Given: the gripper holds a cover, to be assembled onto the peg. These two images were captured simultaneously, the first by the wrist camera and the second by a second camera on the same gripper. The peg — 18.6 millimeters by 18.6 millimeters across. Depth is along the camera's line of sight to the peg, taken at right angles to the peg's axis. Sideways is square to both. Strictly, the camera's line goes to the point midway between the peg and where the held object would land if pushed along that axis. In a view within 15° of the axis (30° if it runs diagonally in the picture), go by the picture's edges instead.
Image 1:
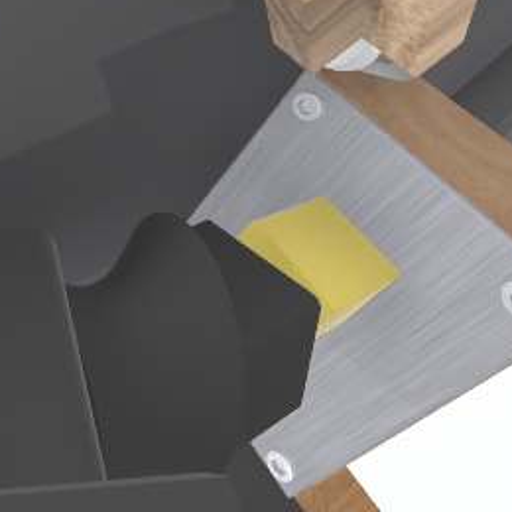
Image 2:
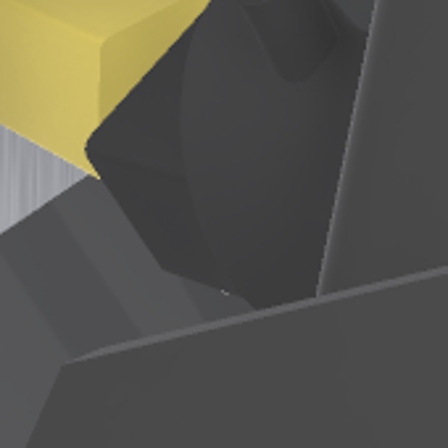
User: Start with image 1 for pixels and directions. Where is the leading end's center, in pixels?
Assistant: [250, 308]

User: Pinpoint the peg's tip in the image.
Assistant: [262, 291]

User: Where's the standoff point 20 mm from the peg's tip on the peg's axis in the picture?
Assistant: [189, 326]

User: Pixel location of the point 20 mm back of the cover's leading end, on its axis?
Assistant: [160, 358]

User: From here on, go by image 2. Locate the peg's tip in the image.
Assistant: [164, 73]

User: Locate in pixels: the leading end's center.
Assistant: [196, 123]

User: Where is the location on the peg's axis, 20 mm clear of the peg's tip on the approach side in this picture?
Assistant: [278, 124]

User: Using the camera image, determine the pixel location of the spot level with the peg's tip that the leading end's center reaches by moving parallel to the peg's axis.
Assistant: [150, 101]

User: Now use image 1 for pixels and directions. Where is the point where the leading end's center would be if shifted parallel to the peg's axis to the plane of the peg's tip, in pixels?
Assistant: [279, 293]

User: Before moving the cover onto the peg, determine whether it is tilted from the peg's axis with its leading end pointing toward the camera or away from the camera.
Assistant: toward

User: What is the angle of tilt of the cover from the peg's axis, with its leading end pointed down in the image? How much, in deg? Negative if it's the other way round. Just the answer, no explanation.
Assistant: -1.9

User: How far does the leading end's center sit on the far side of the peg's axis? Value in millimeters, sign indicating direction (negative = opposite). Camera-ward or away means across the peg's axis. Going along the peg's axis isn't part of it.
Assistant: -3.1

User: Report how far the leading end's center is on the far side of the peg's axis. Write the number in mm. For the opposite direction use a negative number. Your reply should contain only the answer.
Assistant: -3.1

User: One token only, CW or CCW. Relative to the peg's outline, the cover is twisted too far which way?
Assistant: CCW

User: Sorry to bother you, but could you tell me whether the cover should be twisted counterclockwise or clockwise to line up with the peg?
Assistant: Clockwise

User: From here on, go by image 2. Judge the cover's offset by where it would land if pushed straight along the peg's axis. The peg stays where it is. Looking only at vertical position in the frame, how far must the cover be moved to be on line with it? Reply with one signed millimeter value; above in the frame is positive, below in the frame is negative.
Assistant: +3.4 mm

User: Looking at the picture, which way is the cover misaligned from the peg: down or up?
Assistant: Down
